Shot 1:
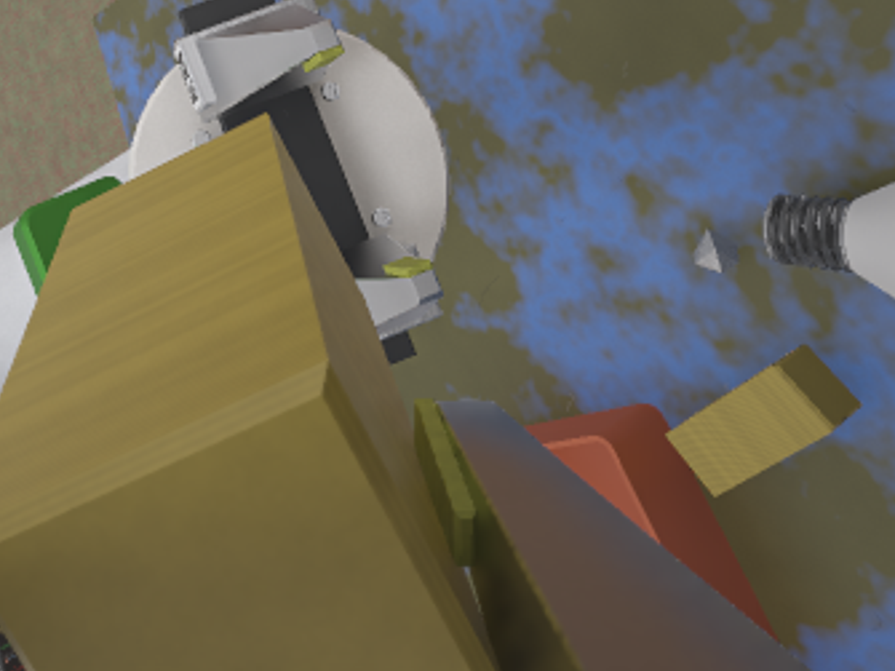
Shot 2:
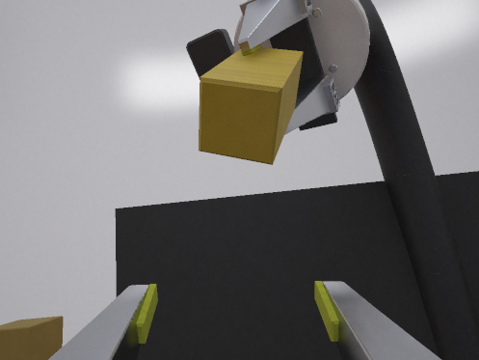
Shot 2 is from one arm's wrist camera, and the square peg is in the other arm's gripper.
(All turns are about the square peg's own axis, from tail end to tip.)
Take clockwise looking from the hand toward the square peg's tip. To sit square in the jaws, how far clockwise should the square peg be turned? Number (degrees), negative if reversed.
+25
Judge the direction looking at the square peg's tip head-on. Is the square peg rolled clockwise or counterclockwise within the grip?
clockwise
